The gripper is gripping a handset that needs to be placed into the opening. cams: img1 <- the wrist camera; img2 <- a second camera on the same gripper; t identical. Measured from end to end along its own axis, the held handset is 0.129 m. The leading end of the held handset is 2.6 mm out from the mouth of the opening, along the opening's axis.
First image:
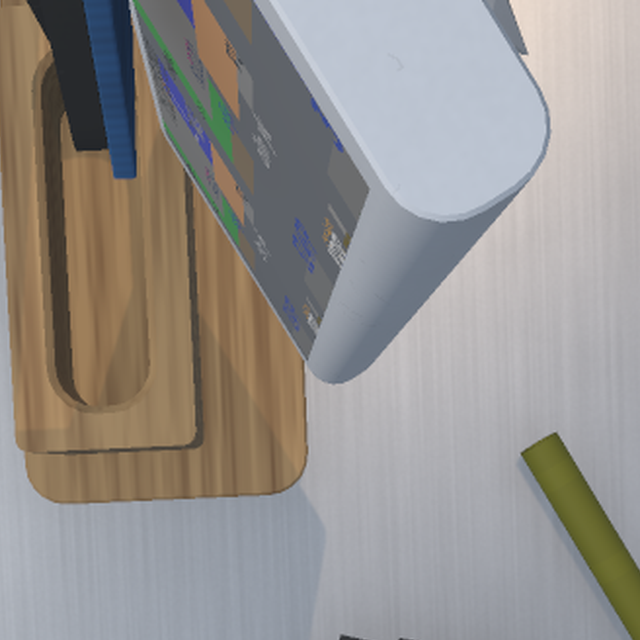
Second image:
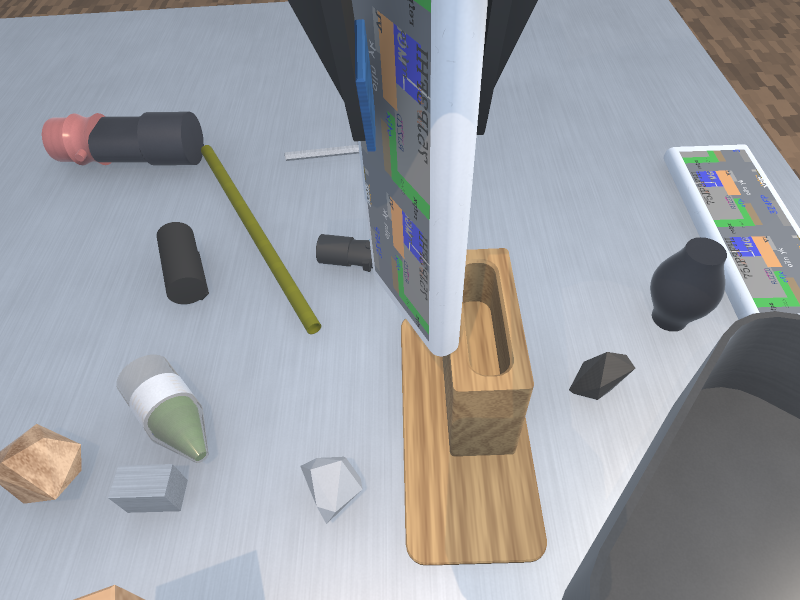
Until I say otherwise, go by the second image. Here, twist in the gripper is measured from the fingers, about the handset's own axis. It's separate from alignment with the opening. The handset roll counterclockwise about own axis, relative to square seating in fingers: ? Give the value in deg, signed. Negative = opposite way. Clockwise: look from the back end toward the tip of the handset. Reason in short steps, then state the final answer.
Across its tip, its midline runs from [401, 312] to [426, 300]
Square in the fingers, that would run from [399, 306] to [428, 305]
So it's rolled about 30° counterclockwise
So: 30

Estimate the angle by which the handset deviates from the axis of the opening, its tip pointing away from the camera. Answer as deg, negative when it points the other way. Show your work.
Tip at [413, 306]
50 mm back along its center line: [410, 204]
If it were straight, that would be at [408, 201]
The difference has a component of 2.4 px closer to the camera
At about 2.3 px/mm, that's 2.4 / 2.3 = 1.0 mm
Its back end leans asin(1.0 / 50) = 1° that way, so its tip points farther from the camera
So: 1

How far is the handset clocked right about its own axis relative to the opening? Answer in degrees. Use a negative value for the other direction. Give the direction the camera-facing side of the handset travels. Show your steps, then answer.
Across its tip, its midline runs from [401, 312] to [426, 300]
Matched to the opening, that would run from [399, 306] to [428, 305]
So it's rolled about 30° right
So: 30

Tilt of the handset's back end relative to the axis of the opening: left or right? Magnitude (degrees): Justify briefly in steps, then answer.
Tip at [413, 306]
50 mm back along its center line: [410, 204]
If it were straight, that would be at [408, 201]
The difference has a component of 2.2 px right
At about 3.4 px/mm, that's 2.2 / 3.4 = 0.6 mm
Its back end leans asin(0.6 / 50) = 1° that way, so its tip points left
So: 1 deg right
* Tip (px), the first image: [269, 233]
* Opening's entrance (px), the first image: [94, 228]
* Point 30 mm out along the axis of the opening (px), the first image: [72, 190]
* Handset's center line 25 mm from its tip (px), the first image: [270, 199]
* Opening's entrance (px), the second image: [483, 312]
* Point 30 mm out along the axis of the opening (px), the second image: [489, 256]
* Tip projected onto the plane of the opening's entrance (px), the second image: [414, 310]
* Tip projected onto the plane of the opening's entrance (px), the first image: [268, 236]

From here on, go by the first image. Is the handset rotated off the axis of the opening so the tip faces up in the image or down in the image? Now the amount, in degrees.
1 deg down

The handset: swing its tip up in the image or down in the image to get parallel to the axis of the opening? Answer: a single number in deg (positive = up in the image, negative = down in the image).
1
